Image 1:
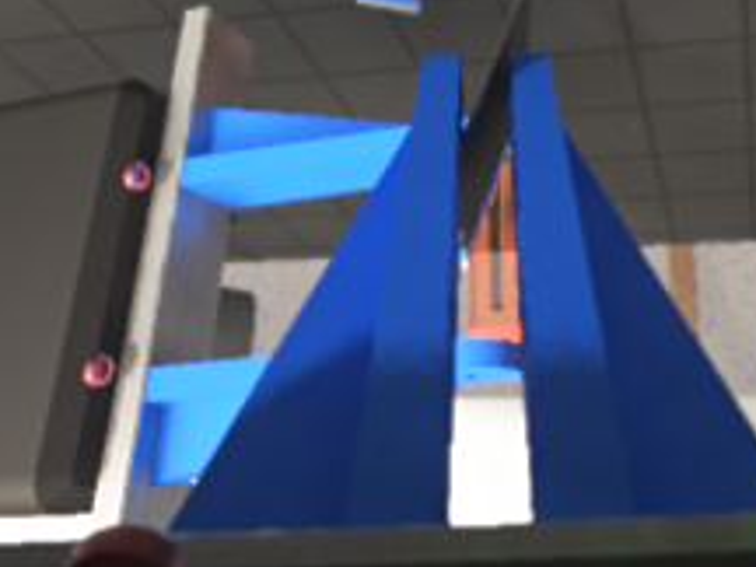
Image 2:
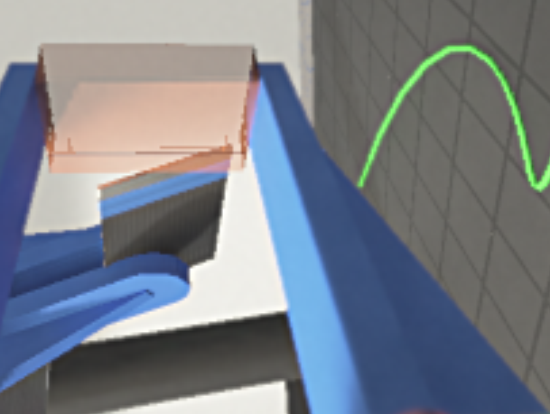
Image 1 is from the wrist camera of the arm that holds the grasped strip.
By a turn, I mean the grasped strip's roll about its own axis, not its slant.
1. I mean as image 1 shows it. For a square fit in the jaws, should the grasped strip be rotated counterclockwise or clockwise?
counterclockwise
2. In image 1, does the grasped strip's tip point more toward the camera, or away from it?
away
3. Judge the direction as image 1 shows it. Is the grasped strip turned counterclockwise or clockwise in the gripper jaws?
clockwise
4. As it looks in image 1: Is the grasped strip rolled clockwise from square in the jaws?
yes
